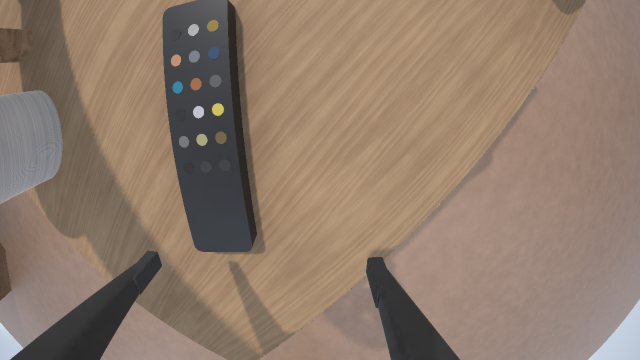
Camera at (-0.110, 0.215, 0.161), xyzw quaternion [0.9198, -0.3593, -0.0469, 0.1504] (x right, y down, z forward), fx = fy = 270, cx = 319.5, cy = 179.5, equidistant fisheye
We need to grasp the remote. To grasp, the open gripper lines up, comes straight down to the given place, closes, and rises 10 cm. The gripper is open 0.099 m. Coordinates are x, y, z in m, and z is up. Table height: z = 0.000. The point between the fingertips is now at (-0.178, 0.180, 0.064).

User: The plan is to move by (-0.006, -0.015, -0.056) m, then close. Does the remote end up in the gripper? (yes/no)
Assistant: no

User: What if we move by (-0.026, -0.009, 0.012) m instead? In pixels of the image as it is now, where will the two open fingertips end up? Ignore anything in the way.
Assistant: (144, 305) and (336, 322)

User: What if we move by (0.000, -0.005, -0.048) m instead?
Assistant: (201, 223) and (358, 224)

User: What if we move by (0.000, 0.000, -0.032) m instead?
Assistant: (185, 229) and (356, 231)

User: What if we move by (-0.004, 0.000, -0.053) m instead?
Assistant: (195, 217) and (346, 218)
